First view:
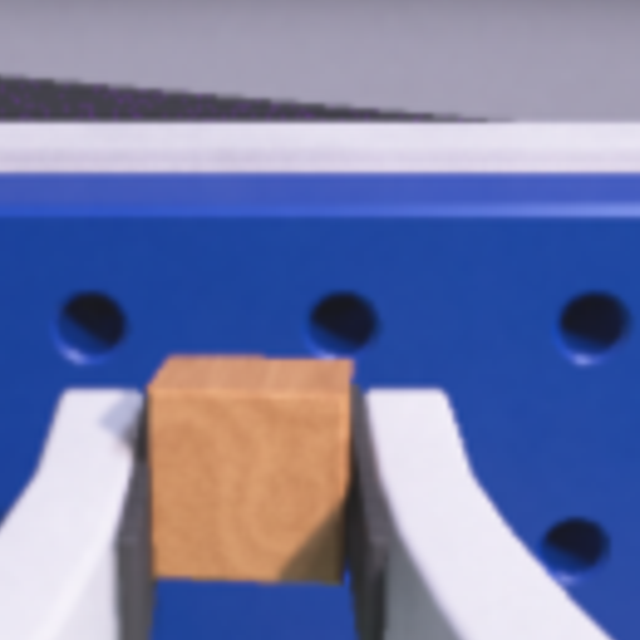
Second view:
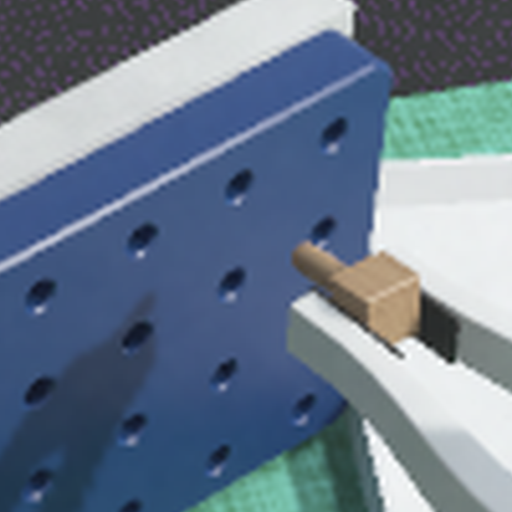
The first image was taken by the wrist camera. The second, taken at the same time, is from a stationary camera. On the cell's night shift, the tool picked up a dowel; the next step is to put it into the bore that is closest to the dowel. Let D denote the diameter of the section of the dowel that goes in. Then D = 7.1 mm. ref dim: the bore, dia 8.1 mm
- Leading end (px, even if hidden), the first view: (277, 391)
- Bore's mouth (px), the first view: (341, 327)
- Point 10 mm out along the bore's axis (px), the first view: (346, 357)
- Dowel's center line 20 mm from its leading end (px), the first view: (261, 440)
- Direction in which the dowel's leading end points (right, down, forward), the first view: [0.09, -0.17, 0.98]
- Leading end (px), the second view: (297, 252)
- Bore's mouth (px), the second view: (239, 187)
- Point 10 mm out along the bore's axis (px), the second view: (268, 208)
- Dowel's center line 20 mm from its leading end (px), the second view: (352, 289)
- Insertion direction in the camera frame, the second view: [-0.63, -0.59, 0.51]
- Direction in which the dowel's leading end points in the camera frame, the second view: [-0.55, -0.51, 0.67]
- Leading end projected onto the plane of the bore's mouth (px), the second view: (214, 190)
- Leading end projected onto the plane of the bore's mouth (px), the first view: (274, 301)
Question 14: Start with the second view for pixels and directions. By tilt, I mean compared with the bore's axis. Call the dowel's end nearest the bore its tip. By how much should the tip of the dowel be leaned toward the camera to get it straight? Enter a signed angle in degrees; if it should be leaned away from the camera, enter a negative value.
11°
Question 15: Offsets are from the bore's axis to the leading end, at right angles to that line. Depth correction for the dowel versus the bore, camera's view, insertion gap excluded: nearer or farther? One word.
farther
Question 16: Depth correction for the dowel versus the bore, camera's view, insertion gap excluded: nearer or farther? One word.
farther
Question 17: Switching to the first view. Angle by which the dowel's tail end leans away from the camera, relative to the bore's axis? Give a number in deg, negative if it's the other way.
-10
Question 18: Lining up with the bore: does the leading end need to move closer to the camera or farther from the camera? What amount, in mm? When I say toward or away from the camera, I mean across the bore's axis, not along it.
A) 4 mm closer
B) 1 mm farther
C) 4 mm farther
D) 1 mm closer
C
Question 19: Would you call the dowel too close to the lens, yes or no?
Yes
